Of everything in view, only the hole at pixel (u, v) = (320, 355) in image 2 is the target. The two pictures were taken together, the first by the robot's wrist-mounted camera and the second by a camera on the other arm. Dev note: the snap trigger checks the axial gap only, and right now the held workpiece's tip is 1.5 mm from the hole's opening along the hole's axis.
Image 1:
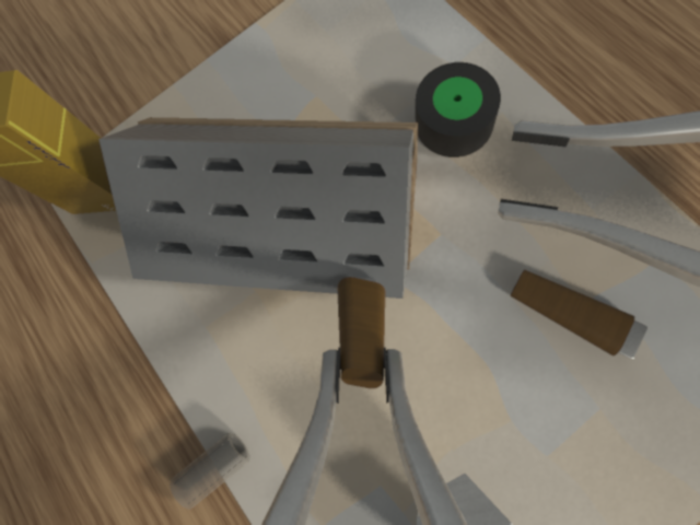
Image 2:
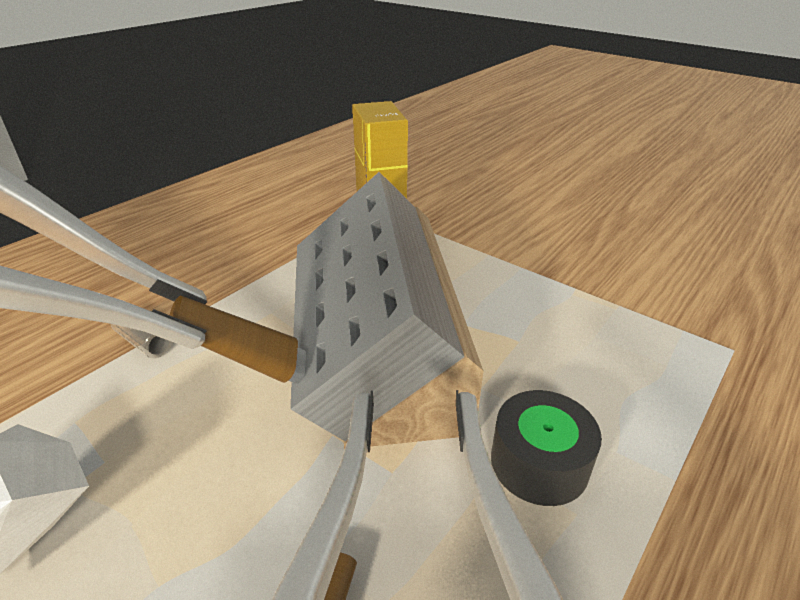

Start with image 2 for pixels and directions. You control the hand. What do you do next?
Tilt the held workpiece's rear end 9° up in the image and 4° away from the camera, pivoting on its tip. Turn it 15° counterclockwise, as seen from its rear end. Move the held workpiece 7 mm up in the image and 6 mm towards the camera. Then guide it straight in.
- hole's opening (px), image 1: (363, 259)
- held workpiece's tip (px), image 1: (361, 281)
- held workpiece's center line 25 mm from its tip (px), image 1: (361, 319)
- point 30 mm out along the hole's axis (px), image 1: (351, 298)
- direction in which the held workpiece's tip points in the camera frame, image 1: [0.01, -0.53, 0.85]
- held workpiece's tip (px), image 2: (302, 365)
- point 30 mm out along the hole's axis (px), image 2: (260, 315)
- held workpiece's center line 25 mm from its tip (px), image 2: (248, 343)
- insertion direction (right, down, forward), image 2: [0.65, 0.55, 0.52]
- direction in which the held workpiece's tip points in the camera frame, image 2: [0.69, 0.40, 0.60]
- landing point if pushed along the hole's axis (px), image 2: (305, 366)
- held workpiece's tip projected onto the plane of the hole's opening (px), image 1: (361, 279)
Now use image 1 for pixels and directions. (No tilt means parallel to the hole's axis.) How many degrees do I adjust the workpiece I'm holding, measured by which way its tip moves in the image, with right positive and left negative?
10°
